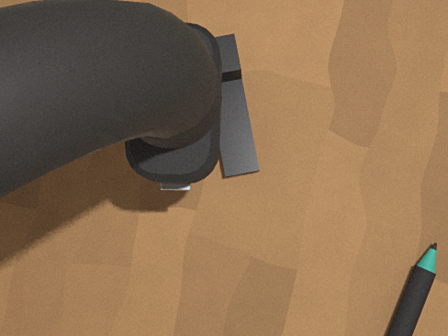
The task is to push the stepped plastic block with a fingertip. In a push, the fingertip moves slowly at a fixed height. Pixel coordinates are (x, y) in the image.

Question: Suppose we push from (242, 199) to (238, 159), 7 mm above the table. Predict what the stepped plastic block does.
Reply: It slides along with almost no turn.
